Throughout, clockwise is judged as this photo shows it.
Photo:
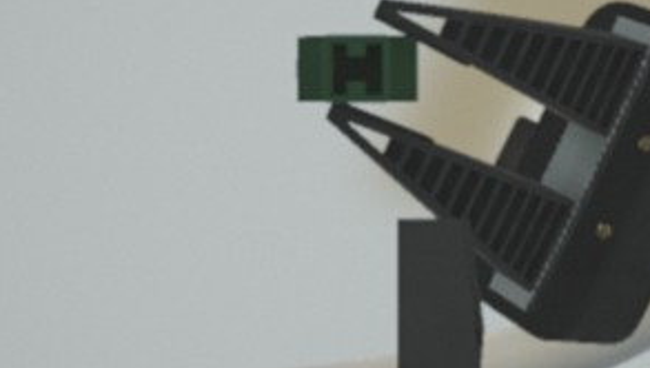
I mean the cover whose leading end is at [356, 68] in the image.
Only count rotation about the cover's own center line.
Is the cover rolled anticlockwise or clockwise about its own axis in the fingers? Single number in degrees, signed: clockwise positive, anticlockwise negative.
-25
